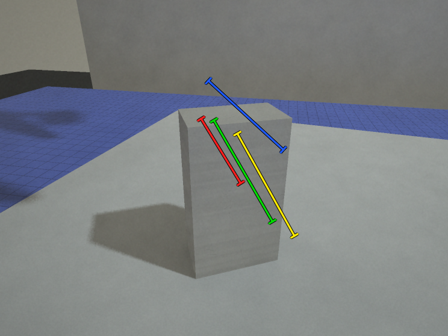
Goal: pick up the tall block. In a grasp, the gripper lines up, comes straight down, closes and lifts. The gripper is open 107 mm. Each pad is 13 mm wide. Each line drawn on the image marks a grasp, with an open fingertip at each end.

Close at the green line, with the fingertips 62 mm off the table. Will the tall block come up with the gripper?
Yes
